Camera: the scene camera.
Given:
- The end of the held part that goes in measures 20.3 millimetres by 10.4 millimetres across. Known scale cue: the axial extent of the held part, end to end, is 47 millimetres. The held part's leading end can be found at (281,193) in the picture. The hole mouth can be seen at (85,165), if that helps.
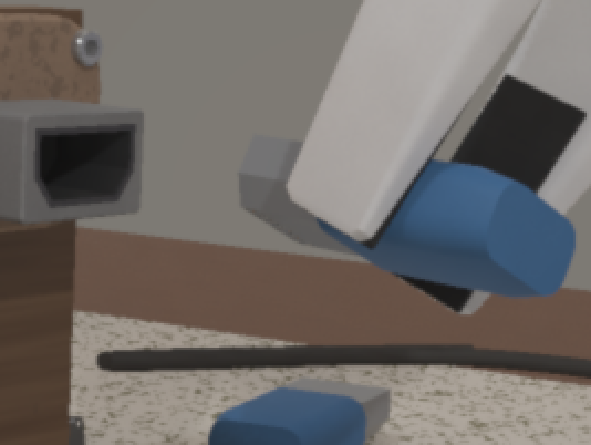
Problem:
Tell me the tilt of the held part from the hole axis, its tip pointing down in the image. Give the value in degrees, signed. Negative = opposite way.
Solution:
-2
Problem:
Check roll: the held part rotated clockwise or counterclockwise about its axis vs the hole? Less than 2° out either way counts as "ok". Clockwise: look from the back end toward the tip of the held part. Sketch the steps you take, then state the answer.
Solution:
Across its tip, its midline runs from (268,225) to (294,162)
Matched to the hole, that would run from (279,227) to (283,159)
So it's rolled about 27° clockwise
So: Clockwise
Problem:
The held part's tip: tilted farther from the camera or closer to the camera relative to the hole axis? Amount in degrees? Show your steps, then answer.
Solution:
Tip at (281,193)
30 mm back along its center line: (434,221)
If it were straight, that would be at (445,217)
The difference has a component of 9.9 px closer to the camera
At about 4.02 px/mm, that's 9.9 / 4.02 = 2.5 mm
Its back end leans asin(2.5 / 30) = 5° that way, so its tip points farther from the camera
So: Farther, 5°
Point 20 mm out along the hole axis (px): (177,178)
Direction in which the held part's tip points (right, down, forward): [-0.74, -0.14, 0.66]
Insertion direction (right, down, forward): [-0.79, -0.12, 0.60]
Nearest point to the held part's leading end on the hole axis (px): (281,193)
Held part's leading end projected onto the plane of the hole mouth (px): (85,165)
